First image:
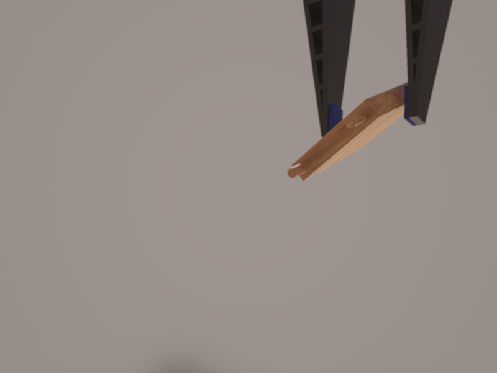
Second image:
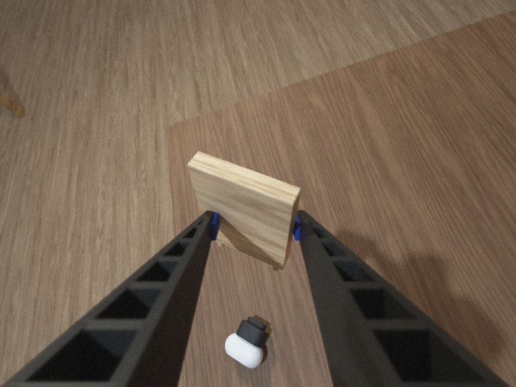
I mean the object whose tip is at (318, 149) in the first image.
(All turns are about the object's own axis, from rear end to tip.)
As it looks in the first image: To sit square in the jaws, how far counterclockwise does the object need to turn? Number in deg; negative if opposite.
-26

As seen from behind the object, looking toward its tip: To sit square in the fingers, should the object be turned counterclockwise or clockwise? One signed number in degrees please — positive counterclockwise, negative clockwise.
26

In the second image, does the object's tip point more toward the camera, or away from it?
Away

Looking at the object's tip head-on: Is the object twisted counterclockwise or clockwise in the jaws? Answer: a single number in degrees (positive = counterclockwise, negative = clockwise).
26

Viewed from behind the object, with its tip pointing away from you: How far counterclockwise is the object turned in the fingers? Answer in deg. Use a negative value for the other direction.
-26
